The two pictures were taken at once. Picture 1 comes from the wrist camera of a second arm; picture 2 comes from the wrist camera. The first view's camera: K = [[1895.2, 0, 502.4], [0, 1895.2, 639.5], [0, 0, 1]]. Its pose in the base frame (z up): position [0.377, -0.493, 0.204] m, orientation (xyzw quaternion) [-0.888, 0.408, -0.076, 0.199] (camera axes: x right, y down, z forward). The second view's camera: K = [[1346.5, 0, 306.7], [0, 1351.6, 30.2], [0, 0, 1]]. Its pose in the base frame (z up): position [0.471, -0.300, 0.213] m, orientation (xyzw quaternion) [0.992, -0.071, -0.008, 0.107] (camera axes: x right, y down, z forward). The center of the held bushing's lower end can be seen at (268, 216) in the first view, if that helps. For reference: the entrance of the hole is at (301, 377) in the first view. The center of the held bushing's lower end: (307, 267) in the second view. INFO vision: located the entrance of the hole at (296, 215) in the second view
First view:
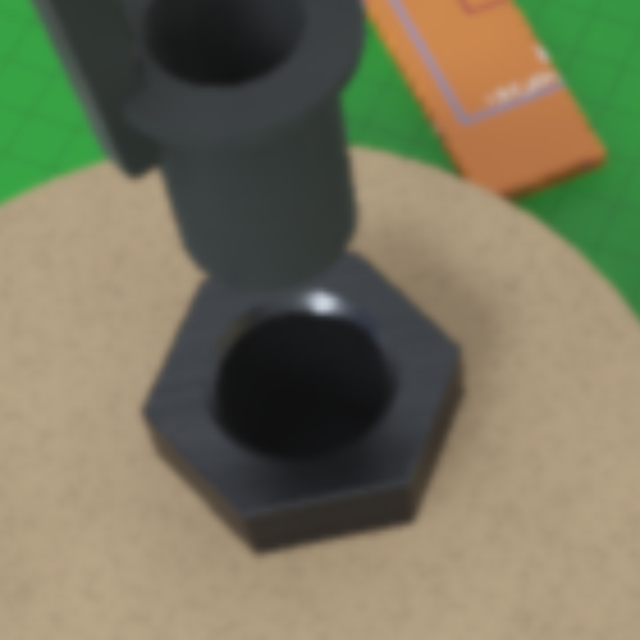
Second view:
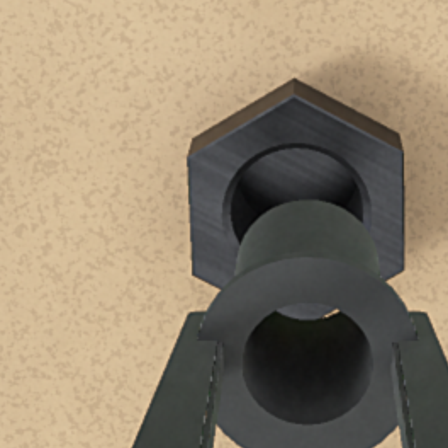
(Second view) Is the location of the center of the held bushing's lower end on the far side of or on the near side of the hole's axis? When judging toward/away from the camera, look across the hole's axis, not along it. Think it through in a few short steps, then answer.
The second view: leading end at (307, 267), hole at (296, 215)
The first view: leading end at (268, 216), hole at (301, 377)
Let g be the gap along the axis, d the offset away from the second view's camera, and s the offset to the right in the second view
s ≈ 1.8 mm
In the second view it looks 7.8 mm out along the axis: 0.34 g + 0.94 d - 0.01 s = 7.8
In the first view it looks 19.1 mm out along the axis: 0.55 g - 0.75 d + 0.38 s = 19.1
Solving: g = 30.0 mm, d = -2.5 mm
Answer: Near side
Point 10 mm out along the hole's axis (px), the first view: (291, 334)
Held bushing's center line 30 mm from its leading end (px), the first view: (227, 37)
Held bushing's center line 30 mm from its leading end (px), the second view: (307, 357)
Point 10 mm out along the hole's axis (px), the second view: (296, 236)
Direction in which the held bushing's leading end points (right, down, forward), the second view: [0.00, -0.21, 0.98]
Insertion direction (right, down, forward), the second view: [0.00, -0.21, 0.98]
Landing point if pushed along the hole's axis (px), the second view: (307, 200)
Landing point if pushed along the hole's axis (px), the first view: (299, 356)
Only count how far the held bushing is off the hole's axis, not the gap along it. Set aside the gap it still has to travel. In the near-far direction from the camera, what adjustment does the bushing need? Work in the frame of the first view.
Move it nearer the camera.
